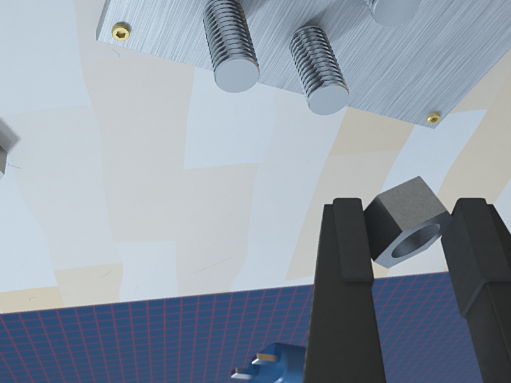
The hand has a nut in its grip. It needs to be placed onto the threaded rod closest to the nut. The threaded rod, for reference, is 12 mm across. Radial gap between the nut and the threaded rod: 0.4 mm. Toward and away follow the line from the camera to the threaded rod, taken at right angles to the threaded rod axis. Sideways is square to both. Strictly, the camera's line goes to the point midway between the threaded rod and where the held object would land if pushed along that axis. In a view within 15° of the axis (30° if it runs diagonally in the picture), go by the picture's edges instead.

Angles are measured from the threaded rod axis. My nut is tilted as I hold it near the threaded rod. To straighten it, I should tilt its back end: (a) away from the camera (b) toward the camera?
b
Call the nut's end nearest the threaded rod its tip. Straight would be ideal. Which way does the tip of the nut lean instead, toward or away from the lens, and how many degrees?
Toward the lens, 11°
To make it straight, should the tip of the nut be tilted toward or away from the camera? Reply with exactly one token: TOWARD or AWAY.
AWAY
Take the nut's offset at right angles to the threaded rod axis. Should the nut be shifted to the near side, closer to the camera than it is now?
Yes
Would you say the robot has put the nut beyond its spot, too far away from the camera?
Yes
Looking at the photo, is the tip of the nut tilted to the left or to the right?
To the left.
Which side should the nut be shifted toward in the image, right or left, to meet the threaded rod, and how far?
Left, 4.9 mm
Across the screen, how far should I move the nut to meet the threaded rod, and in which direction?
4.9 mm to the left
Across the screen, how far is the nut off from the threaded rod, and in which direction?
4.9 mm to the right
